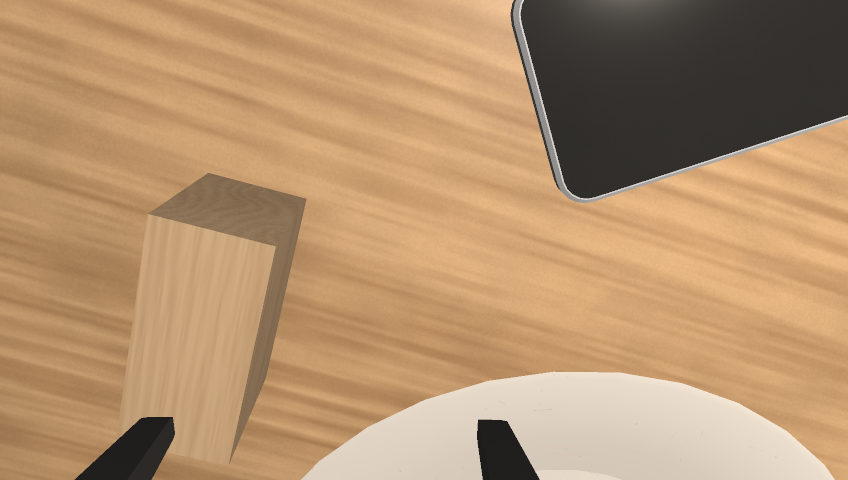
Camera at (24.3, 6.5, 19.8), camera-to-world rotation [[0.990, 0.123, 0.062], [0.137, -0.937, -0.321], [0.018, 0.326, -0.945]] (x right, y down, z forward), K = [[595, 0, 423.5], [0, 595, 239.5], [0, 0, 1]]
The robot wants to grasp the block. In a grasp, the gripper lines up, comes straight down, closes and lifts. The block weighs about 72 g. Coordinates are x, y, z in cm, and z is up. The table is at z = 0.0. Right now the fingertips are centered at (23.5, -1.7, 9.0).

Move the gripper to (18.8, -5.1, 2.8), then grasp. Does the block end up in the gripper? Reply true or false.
true

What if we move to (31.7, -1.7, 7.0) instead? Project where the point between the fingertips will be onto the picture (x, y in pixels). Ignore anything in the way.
(660, 410)

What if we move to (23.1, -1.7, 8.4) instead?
(314, 409)

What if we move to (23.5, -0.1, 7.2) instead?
(342, 323)

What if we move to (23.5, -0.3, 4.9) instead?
(351, 290)
